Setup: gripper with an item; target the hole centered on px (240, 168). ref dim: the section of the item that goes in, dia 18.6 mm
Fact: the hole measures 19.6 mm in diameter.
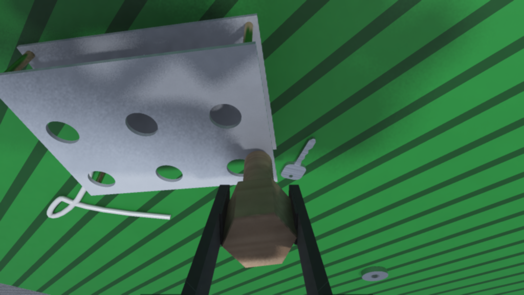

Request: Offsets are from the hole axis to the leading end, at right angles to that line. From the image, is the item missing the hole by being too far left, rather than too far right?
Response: No

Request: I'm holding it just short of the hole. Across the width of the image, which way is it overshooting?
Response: To the right.

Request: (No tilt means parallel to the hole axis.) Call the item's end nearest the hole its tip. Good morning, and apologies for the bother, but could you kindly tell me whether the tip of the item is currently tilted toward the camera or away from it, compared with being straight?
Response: Away

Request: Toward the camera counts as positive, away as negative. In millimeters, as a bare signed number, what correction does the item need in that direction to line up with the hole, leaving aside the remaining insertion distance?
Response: -14

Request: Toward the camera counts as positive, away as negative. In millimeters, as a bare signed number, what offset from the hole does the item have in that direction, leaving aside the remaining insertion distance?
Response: 14

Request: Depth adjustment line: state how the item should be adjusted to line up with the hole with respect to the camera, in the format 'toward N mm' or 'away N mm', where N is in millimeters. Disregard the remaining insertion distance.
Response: away 14 mm
